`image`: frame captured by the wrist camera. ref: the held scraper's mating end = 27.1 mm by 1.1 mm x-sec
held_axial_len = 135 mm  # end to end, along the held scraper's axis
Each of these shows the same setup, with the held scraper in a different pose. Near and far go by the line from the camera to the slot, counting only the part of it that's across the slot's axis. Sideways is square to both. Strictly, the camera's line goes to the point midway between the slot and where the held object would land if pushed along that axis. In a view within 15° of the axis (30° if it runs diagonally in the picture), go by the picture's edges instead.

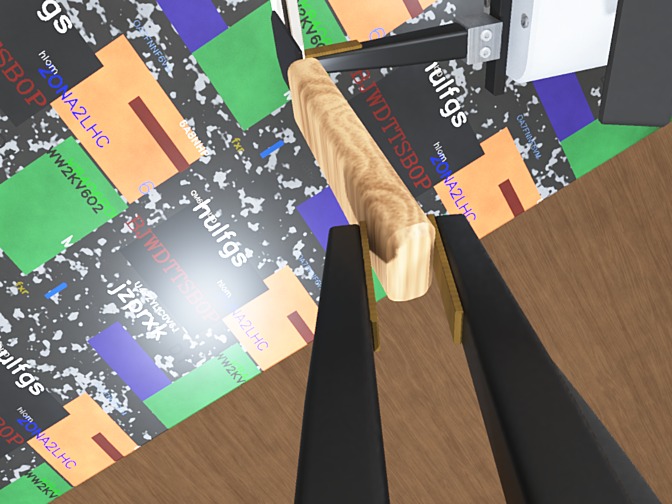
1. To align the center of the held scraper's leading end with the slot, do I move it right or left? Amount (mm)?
5.3 mm right

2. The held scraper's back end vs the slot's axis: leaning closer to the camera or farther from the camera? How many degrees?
4° farther

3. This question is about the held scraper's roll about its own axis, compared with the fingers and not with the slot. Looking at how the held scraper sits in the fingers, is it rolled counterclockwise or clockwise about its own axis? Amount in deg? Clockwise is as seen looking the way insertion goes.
1° clockwise

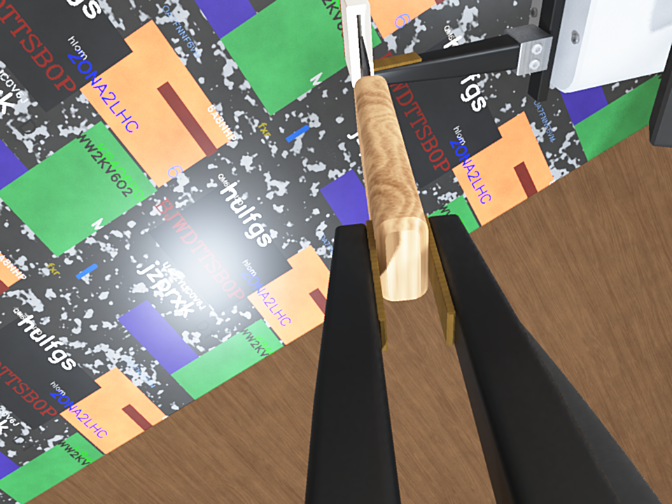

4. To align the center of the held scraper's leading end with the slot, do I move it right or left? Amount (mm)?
1.4 mm right

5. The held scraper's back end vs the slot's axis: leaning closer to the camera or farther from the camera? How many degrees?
7° closer

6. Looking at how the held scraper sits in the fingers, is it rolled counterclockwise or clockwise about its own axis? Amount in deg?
0°

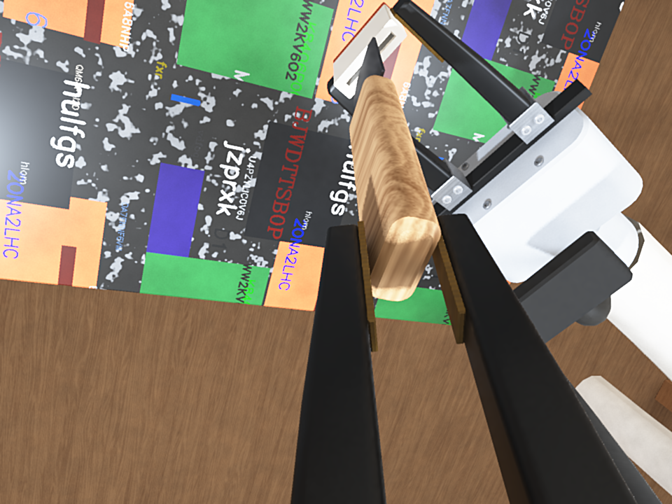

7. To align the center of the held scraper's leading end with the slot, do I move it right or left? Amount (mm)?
3.0 mm right

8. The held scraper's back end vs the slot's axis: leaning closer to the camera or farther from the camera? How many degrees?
2° farther

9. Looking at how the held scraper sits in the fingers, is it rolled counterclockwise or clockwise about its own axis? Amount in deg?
22° clockwise

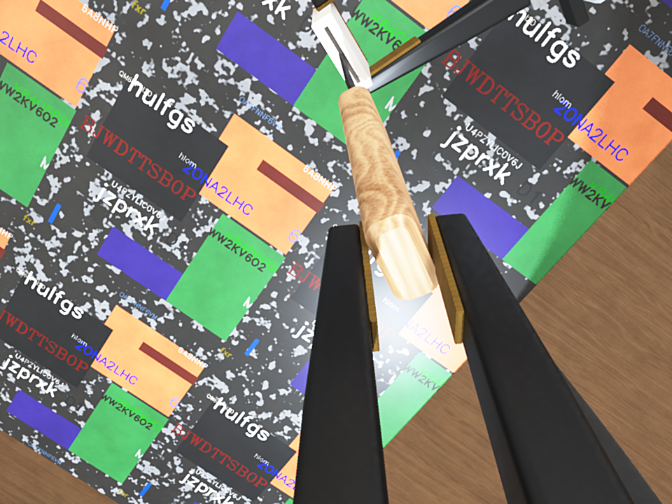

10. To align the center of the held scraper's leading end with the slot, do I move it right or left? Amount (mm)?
2.6 mm left

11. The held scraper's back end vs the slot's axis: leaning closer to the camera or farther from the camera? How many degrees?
1° closer

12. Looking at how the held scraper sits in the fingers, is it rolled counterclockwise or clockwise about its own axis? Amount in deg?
19° counterclockwise

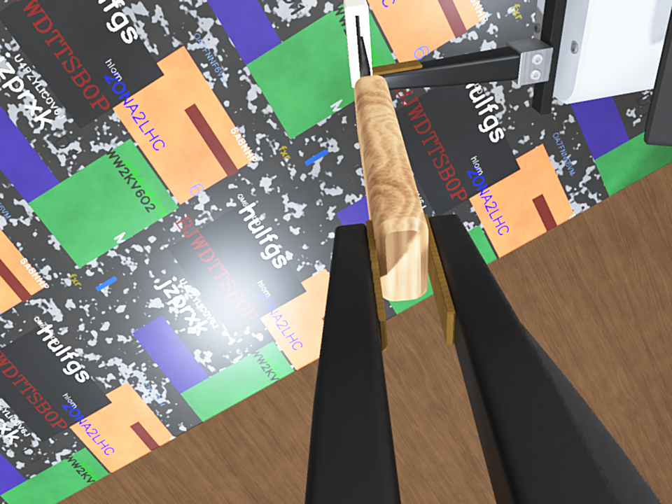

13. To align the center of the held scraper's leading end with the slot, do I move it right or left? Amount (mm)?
0.0 mm

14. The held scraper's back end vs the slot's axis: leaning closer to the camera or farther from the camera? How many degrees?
0°

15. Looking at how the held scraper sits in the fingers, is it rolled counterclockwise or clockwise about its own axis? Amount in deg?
0°

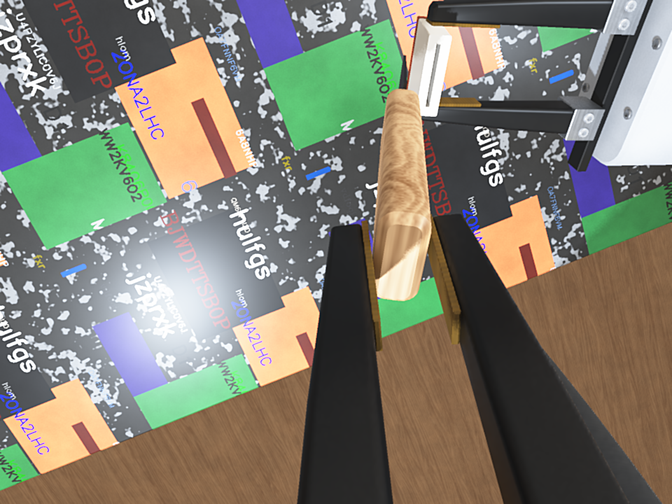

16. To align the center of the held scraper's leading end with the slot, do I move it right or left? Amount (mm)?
13.6 mm right

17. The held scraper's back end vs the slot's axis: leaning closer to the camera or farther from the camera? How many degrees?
6° closer

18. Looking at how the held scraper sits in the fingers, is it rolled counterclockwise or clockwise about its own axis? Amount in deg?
11° clockwise

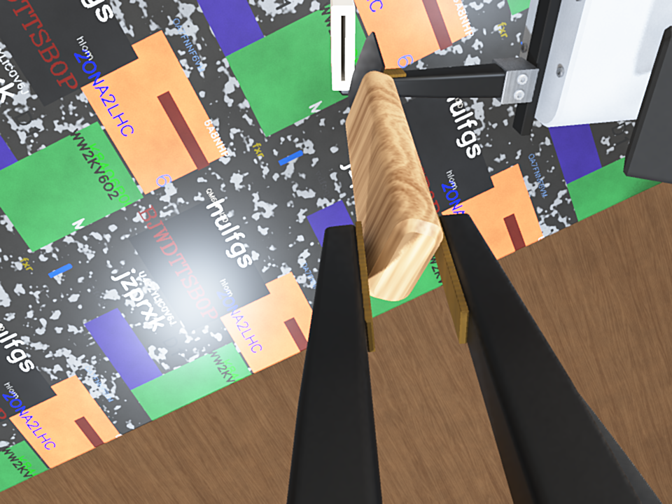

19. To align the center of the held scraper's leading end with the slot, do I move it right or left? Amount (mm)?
6.3 mm left

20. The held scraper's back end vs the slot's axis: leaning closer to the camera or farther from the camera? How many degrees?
1° farther

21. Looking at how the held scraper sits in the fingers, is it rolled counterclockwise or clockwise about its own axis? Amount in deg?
26° clockwise
